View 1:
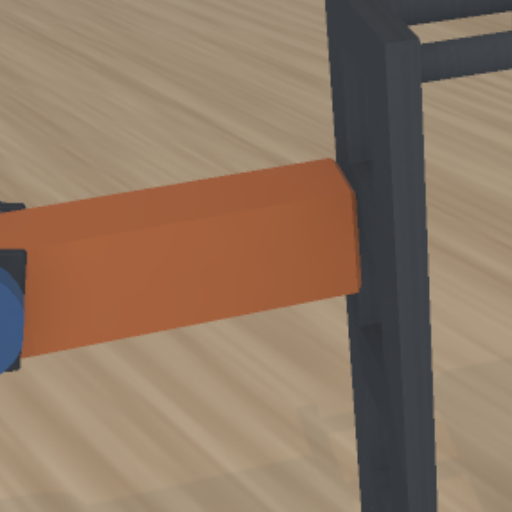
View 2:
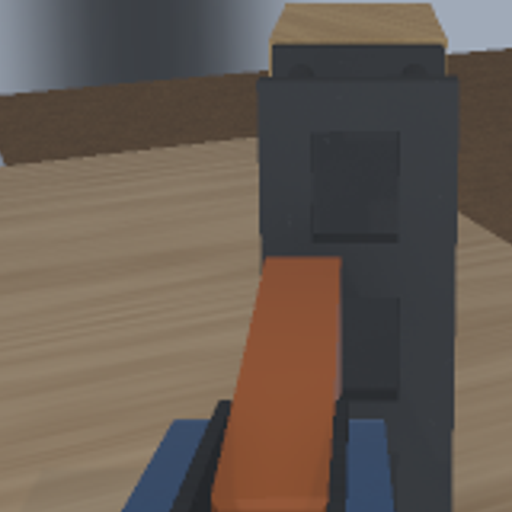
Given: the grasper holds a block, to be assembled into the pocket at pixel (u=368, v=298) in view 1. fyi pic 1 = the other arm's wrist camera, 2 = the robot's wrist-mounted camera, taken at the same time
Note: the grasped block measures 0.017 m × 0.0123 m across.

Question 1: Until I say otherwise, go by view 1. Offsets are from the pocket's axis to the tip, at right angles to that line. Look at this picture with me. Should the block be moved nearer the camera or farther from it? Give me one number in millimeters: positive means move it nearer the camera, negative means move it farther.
+3.0 mm
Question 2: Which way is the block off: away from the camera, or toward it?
away
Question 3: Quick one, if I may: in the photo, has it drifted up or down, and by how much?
Up, 11.6 mm
